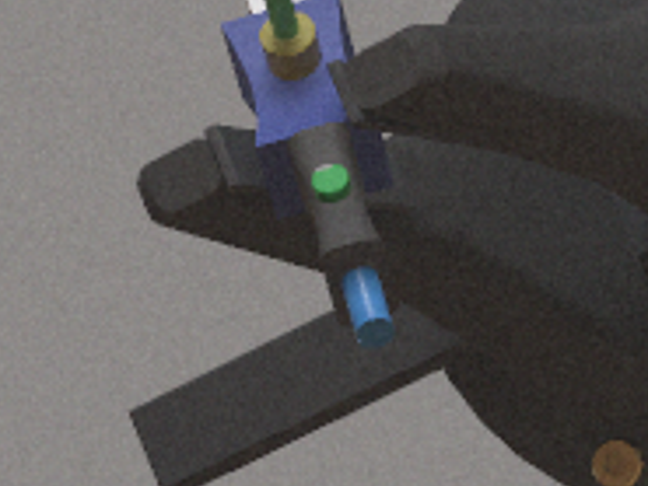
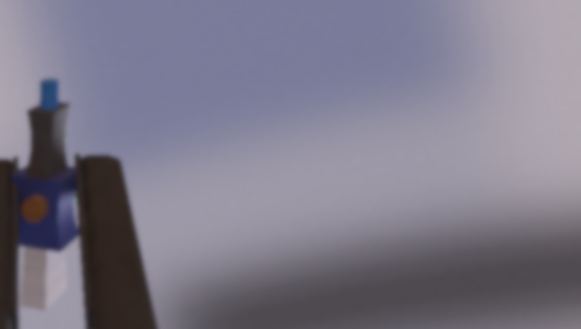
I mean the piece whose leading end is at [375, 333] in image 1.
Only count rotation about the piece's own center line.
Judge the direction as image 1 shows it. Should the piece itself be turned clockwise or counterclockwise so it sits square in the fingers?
counterclockwise

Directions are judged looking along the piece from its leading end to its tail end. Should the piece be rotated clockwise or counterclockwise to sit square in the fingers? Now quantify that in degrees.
counterclockwise, 23°

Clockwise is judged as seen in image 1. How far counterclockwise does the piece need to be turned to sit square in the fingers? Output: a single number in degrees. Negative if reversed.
+23
